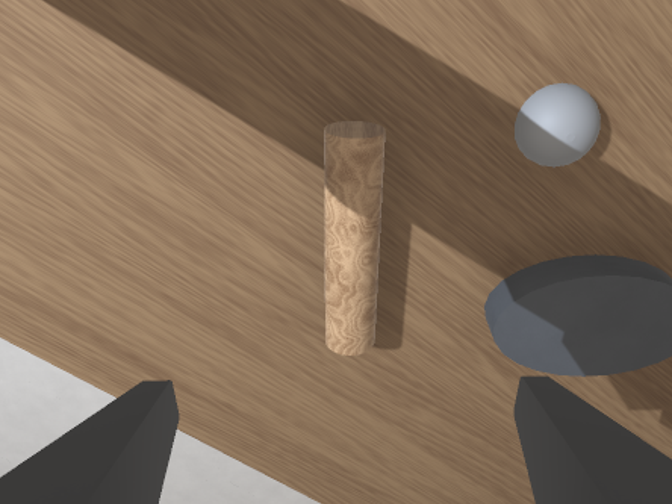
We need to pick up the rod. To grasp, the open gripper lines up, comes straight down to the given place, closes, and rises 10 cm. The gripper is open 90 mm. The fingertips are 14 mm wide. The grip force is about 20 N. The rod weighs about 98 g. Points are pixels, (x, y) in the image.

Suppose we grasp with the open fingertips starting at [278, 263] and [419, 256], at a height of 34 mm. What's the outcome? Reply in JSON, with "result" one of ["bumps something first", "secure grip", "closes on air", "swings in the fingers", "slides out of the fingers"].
{"result": "slides out of the fingers"}
